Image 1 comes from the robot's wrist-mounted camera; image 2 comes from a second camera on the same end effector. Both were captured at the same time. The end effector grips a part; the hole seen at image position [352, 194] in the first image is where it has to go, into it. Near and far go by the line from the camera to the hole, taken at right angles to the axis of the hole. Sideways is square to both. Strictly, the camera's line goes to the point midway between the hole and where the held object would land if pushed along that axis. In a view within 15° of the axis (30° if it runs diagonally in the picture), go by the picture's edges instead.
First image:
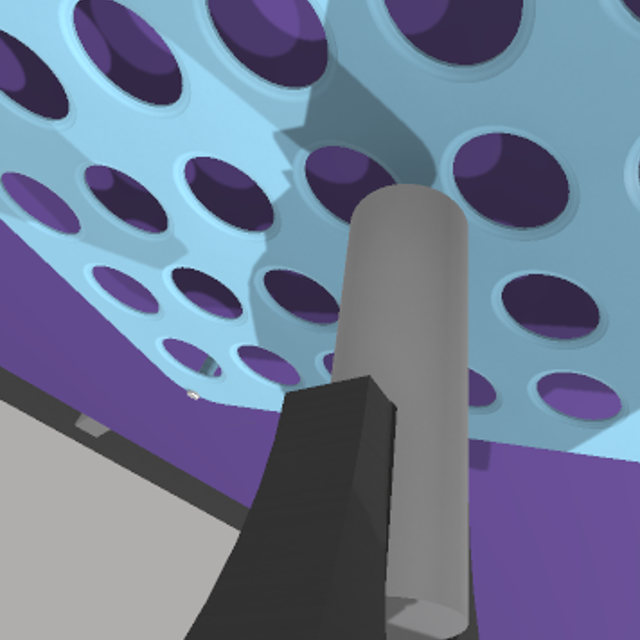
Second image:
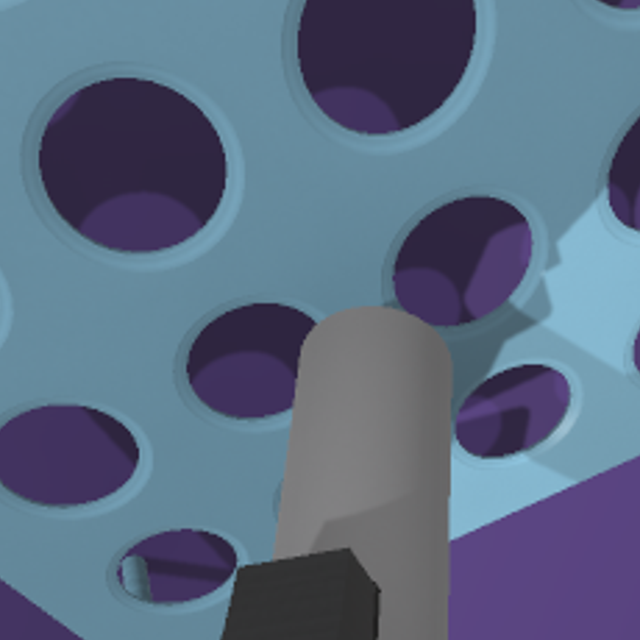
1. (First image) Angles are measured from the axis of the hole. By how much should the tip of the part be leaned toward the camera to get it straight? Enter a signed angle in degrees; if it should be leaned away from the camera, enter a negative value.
11°

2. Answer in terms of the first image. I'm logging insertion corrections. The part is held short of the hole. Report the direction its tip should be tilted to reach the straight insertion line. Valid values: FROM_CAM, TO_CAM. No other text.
TO_CAM

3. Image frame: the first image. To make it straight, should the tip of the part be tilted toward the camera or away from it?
The tip should be tilted 11° toward the camera.

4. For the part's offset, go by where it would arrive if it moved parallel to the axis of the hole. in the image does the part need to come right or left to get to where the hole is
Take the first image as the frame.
left

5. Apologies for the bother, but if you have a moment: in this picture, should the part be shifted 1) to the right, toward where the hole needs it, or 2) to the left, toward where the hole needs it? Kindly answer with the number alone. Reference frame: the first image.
2

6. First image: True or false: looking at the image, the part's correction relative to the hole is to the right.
False

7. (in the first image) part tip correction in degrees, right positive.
15

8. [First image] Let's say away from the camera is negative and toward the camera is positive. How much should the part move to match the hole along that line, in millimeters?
-11.8 mm

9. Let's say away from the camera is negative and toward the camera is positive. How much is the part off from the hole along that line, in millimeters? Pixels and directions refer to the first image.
+11.8 mm

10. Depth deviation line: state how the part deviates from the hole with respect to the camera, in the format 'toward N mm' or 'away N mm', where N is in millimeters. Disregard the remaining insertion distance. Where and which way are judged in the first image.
toward 11.8 mm
